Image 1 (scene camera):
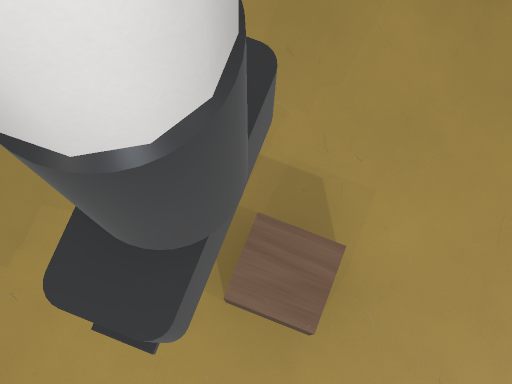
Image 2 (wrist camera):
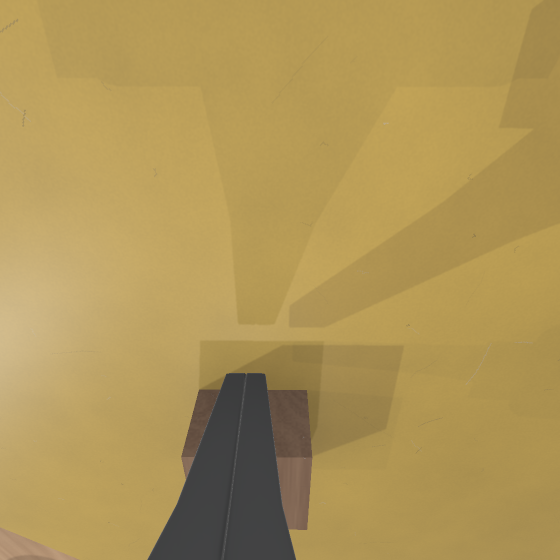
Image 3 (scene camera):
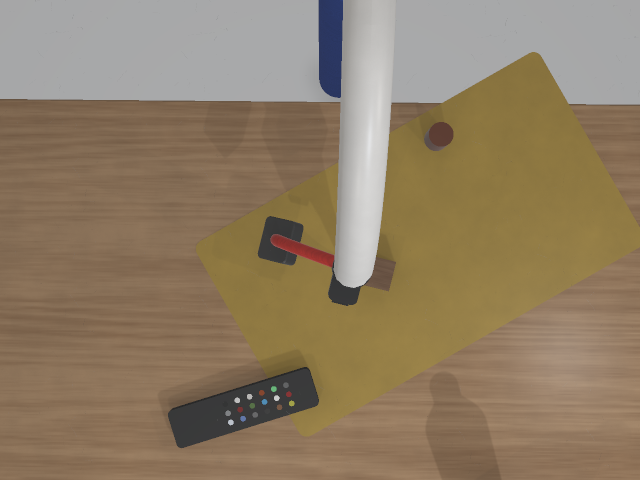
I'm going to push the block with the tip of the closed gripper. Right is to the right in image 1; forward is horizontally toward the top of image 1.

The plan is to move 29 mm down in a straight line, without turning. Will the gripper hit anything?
Yes
